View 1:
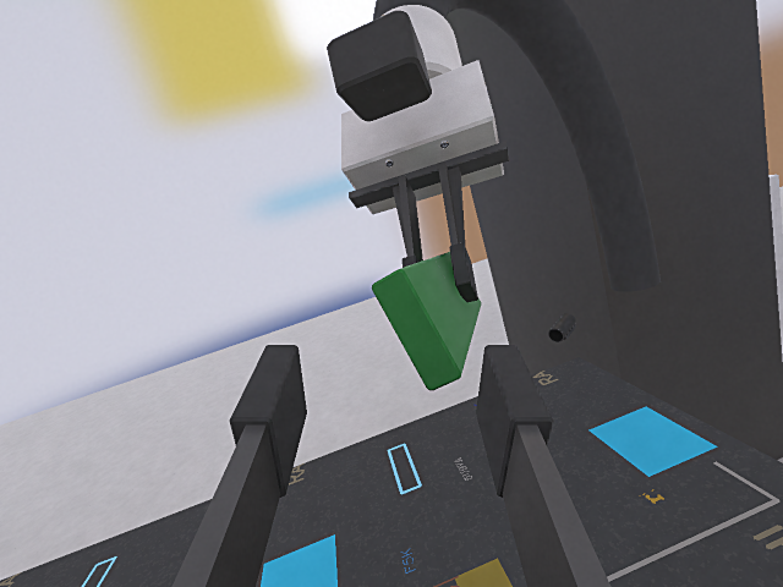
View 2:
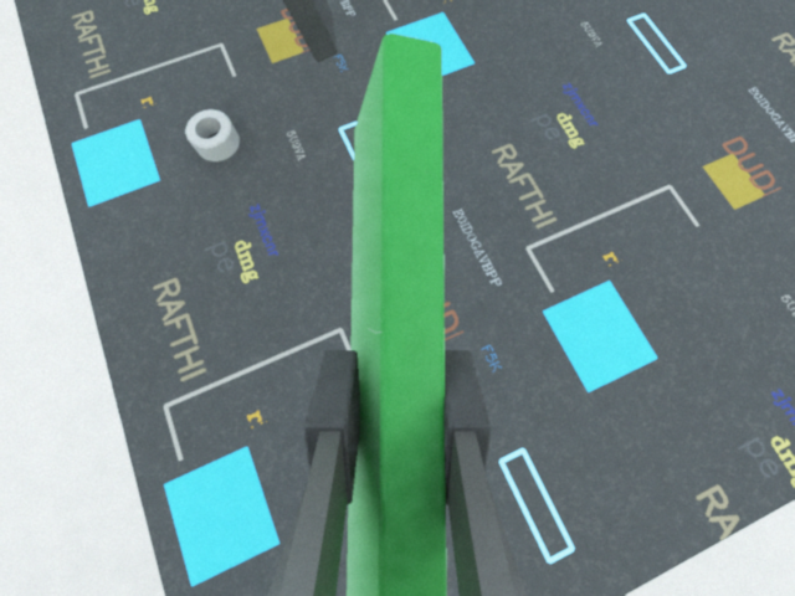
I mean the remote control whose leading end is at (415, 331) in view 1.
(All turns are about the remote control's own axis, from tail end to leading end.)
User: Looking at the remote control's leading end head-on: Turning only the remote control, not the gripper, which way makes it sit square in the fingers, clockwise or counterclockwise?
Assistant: clockwise

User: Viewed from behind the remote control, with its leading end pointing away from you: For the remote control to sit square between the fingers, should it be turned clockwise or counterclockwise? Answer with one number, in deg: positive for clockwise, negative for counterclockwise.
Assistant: -15

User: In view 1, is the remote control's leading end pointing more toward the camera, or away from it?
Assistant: toward
